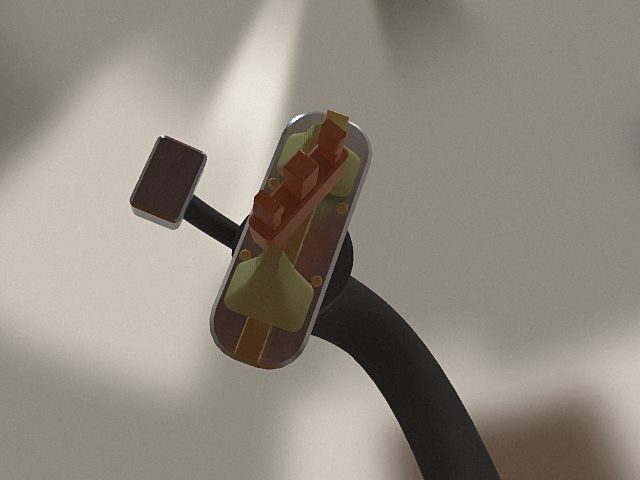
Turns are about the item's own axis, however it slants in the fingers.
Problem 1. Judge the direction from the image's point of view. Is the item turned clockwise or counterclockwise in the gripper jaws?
clockwise

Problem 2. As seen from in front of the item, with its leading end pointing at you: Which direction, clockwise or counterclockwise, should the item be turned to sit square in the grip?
counterclockwise
